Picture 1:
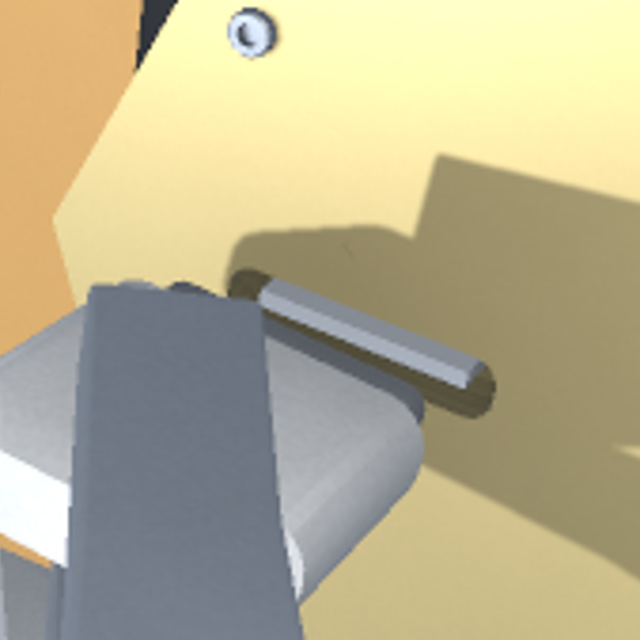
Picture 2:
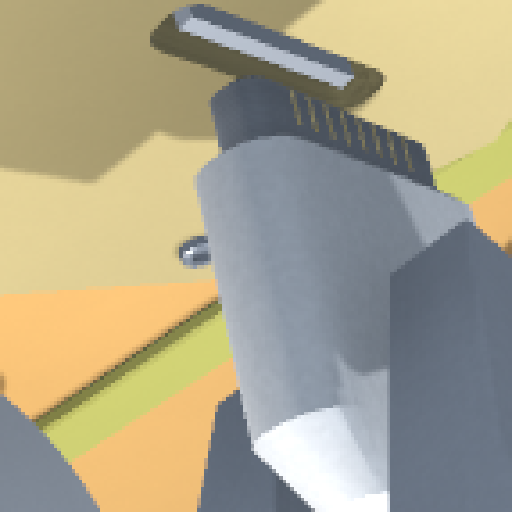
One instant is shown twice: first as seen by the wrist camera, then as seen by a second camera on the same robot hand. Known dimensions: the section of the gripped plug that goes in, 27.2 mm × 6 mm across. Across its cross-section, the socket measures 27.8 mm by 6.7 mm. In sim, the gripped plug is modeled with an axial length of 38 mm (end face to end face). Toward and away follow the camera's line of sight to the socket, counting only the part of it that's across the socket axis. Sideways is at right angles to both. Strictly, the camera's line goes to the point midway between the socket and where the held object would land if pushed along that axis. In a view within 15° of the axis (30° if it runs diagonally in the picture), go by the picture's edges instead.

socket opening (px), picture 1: (357, 342)
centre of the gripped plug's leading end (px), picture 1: (291, 359)
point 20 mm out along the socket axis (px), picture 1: (256, 445)
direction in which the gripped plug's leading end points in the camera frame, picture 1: [0.48, -0.33, 0.81]
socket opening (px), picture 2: (273, 61)
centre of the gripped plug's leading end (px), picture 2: (322, 125)
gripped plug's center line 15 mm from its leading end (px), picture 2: (359, 271)
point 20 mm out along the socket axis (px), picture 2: (342, 241)
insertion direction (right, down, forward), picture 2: [-0.33, -0.83, 0.46]
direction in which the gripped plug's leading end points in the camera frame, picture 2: [-0.24, -0.88, 0.40]
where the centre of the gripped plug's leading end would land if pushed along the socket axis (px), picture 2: (301, 70)
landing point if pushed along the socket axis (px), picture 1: (322, 328)
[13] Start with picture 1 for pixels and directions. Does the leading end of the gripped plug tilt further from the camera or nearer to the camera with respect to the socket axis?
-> further
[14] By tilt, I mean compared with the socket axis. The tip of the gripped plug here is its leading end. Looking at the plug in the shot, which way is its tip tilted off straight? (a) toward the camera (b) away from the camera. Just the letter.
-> b
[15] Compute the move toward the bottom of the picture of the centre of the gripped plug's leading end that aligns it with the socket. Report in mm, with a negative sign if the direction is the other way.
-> +3
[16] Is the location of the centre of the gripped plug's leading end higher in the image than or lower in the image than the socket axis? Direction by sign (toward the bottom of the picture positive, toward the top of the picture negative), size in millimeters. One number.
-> -3
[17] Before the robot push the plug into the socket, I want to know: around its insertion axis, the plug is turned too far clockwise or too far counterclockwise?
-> Too far clockwise
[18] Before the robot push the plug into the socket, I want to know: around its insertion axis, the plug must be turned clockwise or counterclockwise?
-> Counterclockwise
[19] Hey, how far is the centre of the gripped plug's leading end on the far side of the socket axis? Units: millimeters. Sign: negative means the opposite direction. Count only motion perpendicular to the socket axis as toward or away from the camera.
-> +2
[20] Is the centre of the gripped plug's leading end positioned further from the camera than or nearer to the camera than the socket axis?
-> further
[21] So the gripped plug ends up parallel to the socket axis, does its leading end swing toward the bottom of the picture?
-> no
